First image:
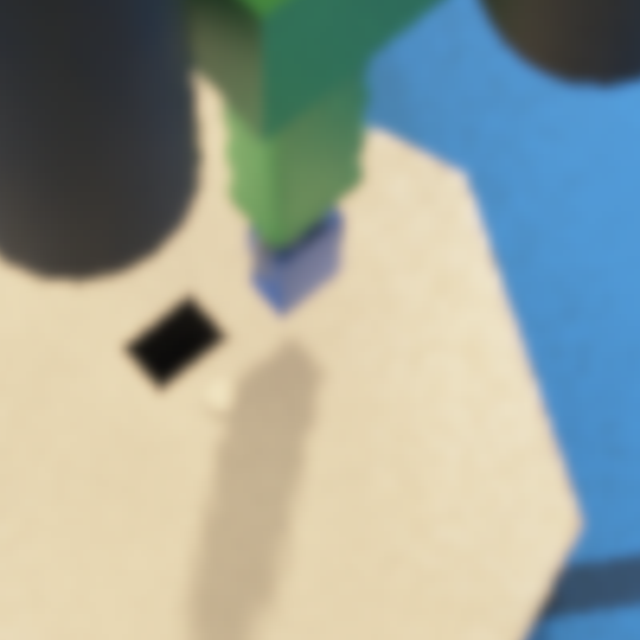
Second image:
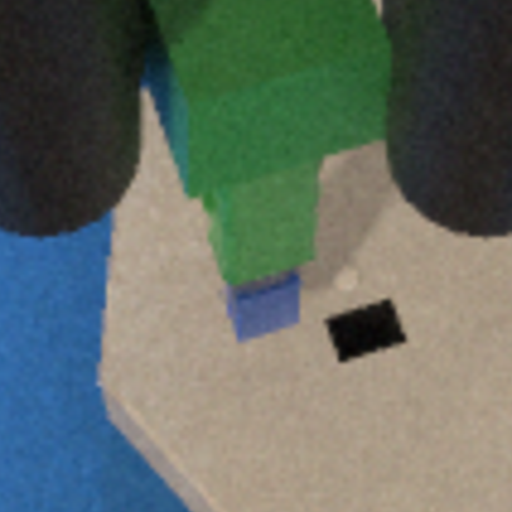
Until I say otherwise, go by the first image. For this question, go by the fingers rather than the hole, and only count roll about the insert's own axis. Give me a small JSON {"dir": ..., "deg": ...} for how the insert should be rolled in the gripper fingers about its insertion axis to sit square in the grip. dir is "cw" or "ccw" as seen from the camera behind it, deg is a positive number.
{"dir": "cw", "deg": 19}
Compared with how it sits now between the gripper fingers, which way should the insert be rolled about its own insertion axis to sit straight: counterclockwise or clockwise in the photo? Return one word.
clockwise
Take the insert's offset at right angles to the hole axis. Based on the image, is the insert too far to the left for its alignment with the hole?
No
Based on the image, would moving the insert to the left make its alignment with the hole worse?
No
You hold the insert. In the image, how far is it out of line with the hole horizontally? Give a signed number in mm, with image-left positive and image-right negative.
-8.5 mm
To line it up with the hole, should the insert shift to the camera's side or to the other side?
the camera's side
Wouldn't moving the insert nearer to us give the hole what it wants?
Yes
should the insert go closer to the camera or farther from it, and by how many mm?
closer to the camera, 2.5 mm
